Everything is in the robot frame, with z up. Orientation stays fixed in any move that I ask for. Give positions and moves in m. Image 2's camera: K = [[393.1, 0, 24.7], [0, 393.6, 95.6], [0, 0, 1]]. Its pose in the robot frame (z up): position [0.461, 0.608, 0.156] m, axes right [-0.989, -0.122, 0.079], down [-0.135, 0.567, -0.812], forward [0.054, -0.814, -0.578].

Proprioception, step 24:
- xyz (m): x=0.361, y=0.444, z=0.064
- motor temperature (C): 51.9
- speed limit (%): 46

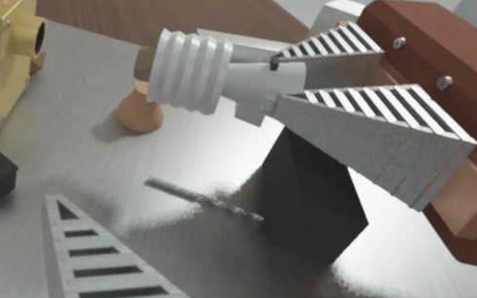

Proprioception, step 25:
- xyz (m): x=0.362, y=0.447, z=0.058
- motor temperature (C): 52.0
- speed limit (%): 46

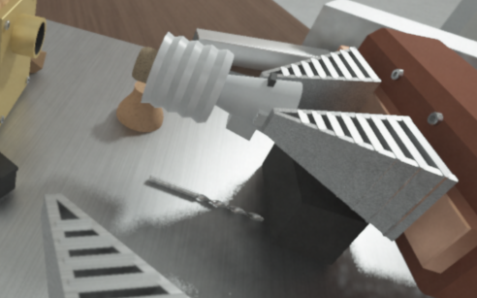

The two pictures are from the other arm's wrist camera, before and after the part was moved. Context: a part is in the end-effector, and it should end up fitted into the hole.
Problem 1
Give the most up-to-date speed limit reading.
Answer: 46%
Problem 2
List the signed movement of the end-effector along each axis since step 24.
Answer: x=0.001, y=0.003, z=-0.006
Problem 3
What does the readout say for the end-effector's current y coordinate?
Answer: 0.447 m
